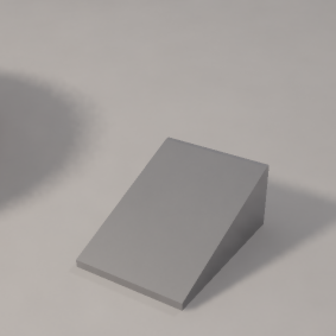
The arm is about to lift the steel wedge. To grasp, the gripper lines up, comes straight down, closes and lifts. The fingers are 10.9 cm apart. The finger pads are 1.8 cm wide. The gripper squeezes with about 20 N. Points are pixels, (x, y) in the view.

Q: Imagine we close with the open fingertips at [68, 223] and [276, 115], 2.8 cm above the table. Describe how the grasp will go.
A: The fingers miss it, and close on air.
